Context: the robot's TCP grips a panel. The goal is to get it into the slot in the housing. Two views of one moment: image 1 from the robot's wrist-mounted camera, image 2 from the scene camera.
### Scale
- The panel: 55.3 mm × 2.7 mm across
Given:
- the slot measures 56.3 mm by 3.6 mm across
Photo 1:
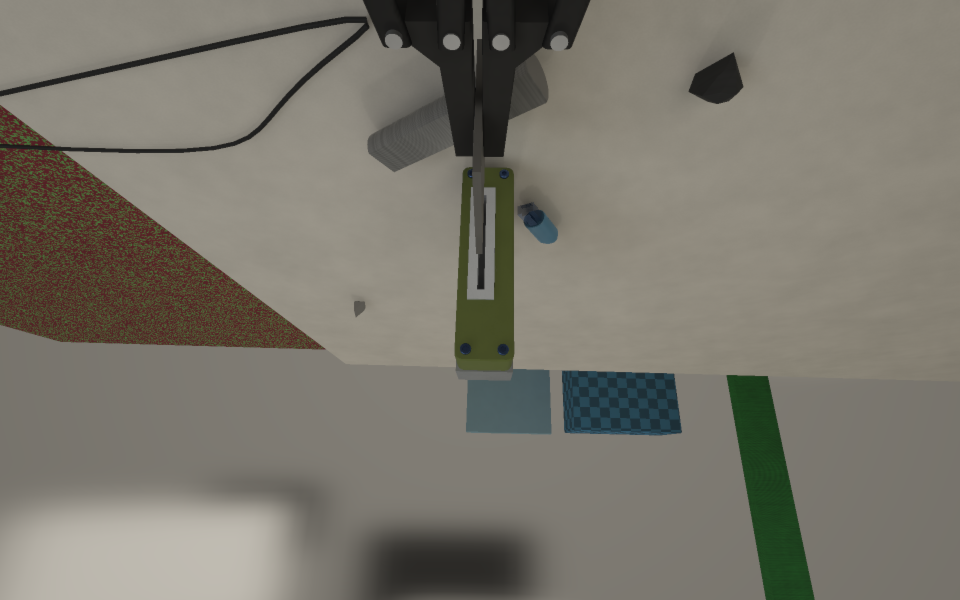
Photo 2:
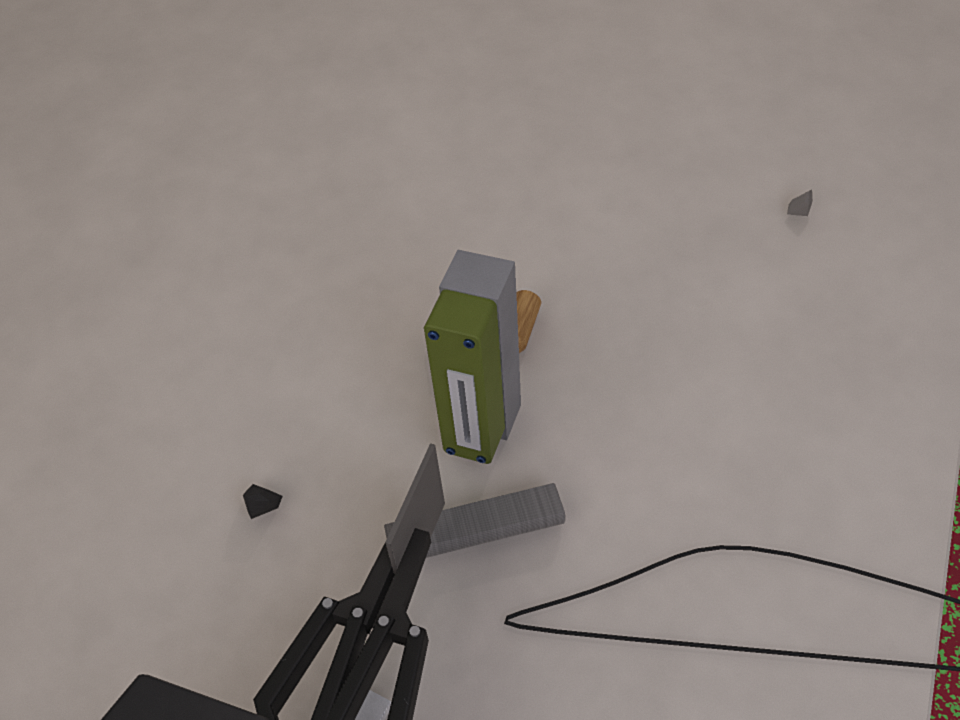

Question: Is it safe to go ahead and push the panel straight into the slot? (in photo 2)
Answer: Yes. It's lined up and straight, so guide it straight in.
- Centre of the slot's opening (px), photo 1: (481, 240)
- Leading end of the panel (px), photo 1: (480, 198)
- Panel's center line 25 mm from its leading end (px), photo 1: (480, 162)
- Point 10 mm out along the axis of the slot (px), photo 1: (481, 230)
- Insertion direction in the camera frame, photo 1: [0.01, 0.35, 0.94]
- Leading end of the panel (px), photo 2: (438, 474)
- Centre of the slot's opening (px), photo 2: (464, 412)
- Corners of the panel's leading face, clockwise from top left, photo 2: (430, 443), (435, 444), (445, 503), (440, 501)
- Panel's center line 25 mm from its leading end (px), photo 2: (419, 516)
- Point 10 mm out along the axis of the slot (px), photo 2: (457, 428)
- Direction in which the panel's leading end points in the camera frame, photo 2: [0.34, -0.75, 0.57]
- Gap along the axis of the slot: 39.4 mm
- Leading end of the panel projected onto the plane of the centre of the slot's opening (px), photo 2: (464, 413)
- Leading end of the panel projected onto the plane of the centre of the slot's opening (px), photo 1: (481, 240)

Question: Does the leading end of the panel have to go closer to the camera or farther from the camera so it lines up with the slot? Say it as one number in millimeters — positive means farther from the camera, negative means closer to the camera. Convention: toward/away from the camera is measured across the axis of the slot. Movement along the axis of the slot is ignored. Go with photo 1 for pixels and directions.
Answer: -0.1
